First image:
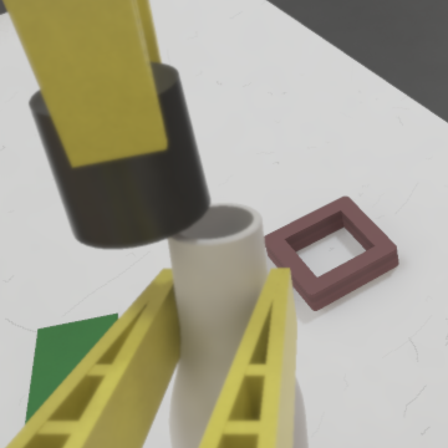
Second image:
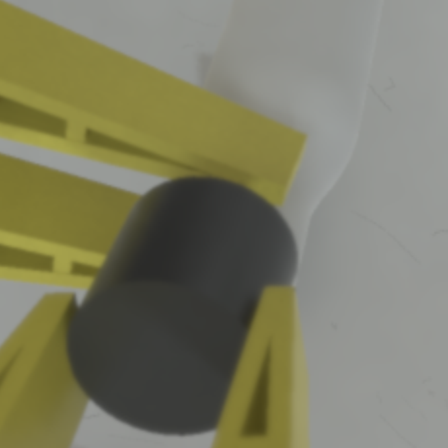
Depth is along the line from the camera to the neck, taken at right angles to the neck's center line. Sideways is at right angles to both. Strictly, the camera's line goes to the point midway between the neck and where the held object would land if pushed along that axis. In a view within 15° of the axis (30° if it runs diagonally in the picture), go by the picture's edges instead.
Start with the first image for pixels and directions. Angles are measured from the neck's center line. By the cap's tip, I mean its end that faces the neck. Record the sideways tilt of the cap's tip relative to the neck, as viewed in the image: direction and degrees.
Right, 6°

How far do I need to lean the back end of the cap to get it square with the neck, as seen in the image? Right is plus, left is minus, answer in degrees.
6°

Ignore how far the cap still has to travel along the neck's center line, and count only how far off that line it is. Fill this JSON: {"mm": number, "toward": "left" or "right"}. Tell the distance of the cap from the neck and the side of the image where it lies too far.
{"mm": 9, "toward": "left"}

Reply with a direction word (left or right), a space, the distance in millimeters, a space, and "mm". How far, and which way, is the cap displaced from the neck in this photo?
left 9 mm

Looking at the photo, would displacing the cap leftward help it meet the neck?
No
